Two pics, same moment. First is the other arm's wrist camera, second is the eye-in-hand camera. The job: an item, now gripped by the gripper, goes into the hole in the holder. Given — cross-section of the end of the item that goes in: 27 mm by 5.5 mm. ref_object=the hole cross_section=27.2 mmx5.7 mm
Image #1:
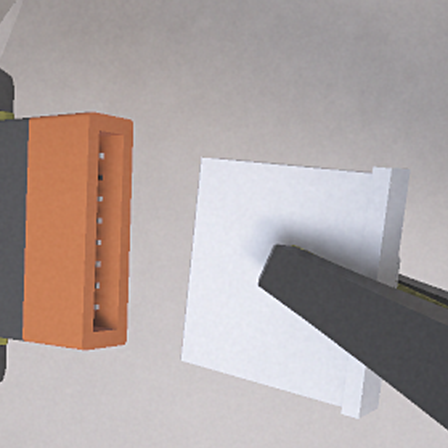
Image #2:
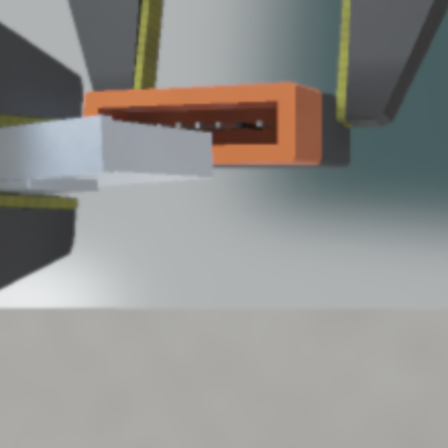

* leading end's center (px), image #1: (200, 258)
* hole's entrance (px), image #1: (108, 231)
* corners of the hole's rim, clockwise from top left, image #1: (99, 130), (123, 134), (117, 329), (93, 332)
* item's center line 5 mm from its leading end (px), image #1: (233, 265)
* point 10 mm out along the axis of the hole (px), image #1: (171, 233)
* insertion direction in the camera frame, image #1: [-0.74, -0.03, 0.67]
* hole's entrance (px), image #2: (183, 125)
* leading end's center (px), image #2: (123, 163)
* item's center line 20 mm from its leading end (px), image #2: (24, 156)
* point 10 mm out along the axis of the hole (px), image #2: (150, 120)
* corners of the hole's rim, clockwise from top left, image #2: (97, 107), (277, 100), (277, 144), (97, 146)
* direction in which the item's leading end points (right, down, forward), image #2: [0.64, 0.05, 0.77]
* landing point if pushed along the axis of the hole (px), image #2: (161, 166)
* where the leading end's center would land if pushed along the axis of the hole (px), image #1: (131, 255)

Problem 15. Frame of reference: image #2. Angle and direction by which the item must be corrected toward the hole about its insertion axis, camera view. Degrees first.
3.8° clockwise

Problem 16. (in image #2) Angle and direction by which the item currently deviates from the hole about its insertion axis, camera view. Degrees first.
3.8° counterclockwise

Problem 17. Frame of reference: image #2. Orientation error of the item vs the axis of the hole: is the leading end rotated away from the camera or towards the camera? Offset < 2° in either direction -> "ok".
towards

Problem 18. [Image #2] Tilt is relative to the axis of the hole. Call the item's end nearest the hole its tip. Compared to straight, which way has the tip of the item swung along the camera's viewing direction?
Toward the camera

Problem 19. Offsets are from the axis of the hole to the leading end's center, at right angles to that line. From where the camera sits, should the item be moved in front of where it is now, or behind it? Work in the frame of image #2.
in front

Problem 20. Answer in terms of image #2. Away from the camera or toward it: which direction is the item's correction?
Toward the camera.

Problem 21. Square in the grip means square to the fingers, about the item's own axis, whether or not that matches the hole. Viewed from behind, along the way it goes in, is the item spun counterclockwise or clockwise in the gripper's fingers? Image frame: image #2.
counterclockwise

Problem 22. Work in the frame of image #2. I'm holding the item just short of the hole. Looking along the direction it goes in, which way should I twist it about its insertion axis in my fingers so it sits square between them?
Clockwise

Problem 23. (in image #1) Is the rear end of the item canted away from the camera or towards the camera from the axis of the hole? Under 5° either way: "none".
none
